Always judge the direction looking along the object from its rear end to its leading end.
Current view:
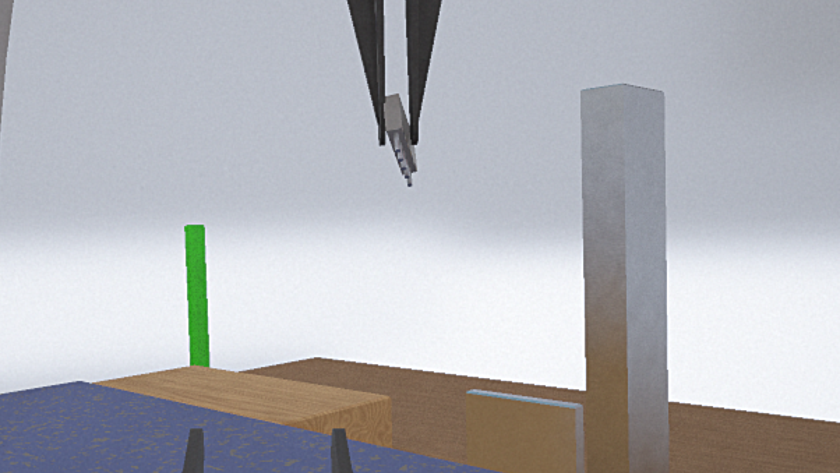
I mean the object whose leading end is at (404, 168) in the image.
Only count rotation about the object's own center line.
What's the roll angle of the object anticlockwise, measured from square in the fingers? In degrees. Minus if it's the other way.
-18
